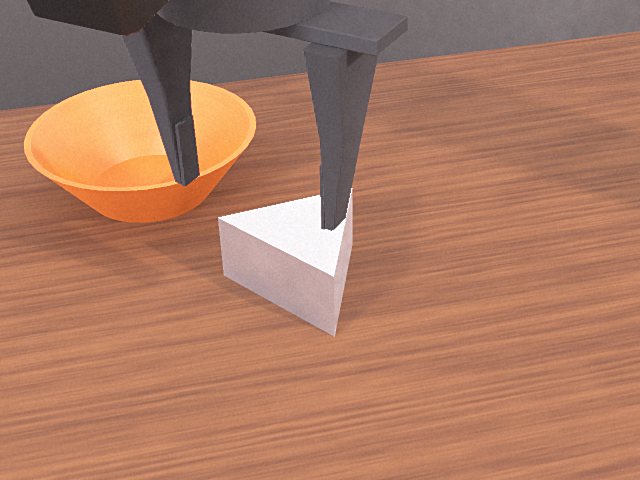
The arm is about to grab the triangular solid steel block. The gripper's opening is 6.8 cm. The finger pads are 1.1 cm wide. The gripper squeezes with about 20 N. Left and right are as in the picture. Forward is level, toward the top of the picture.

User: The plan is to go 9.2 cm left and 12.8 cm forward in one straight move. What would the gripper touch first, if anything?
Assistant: Nothing
